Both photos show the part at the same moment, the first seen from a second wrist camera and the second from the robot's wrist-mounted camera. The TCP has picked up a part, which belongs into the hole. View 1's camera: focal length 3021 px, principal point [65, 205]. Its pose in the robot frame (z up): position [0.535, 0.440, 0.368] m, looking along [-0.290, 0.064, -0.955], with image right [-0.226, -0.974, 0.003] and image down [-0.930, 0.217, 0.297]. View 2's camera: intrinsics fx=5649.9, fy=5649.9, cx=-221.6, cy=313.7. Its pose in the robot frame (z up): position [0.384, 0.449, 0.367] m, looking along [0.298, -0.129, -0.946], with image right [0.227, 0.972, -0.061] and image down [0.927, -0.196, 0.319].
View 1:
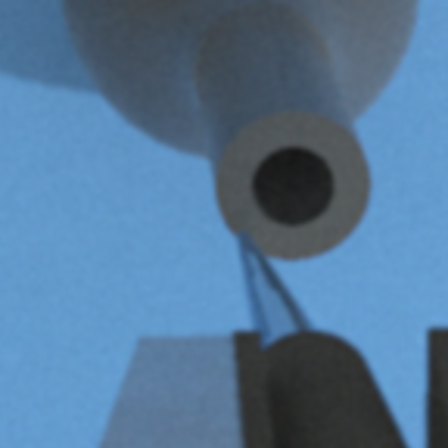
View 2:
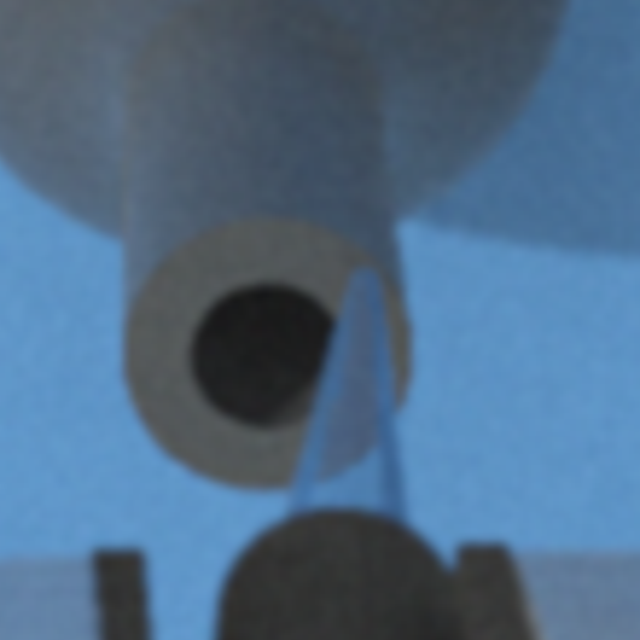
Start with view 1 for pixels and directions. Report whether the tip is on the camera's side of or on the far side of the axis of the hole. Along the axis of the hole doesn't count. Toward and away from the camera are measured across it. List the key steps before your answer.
View 1: tip at [243, 237], hole at [293, 186]
View 2: tip at [365, 280], hole at [267, 356]
Let g be the gap along the axis, d the offset away from view 1's camera, and s the offset to the right in view 1
s ≈ -4.8 mm
In view 1 it looks 2.9 mm out along the axis: 0.3 g + 0.95 d + 0.03 s = 2.9
In view 2 it looks -3.0 mm out along the axis: 0.33 g - 0.94 d + 0.14 s = -3.0
Solving: g = 1.1 mm, d = 2.9 mm
Answer: Far side
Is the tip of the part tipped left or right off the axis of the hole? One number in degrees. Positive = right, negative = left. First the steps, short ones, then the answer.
Tip at [243, 237]
30 mm back along its center line: [294, 358]
If it were straight, that would be at [268, 368]
The difference has a component of 27.2 px right
At about 14.25 px/mm, that's 27.2 / 14.25 = 1.9 mm
Its tail end leans asin(1.9 / 30) = 4° that way, so its tip points left
Answer: -4
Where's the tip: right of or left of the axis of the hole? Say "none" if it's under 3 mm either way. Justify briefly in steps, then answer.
Tip at [243, 237], hole at [293, 186]
Gap along the axis ≈ 1.1 mm
Pushed straight in, it lands at [242, 232]
Its miss has a component of 59.7 px left
Scale that way ≈ 12.53 px/mm
Offset = 59.7 / 12.53 = 4.8 mm
Answer: Left
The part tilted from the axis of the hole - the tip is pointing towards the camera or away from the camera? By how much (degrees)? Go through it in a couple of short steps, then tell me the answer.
Tip at [243, 237]
30 mm back along its center line: [294, 358]
If it were straight, that would be at [268, 368]
The difference has a component of 3.3 px towards the camera
At about 13.34 px/mm, that's 3.3 / 13.34 = 0.2 mm
Its tail end leans asin(0.2 / 30) = 0° that way
Answer: 0 deg
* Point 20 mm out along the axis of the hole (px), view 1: [313, 265]
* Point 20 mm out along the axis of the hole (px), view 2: [278, 521]
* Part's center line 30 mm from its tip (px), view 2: [345, 547]
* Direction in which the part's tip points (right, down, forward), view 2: [0.12, -0.34, 0.93]
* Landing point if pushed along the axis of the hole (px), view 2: [364, 272]
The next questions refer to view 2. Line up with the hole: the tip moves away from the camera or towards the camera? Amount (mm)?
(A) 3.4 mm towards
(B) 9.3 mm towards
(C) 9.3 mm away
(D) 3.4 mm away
D
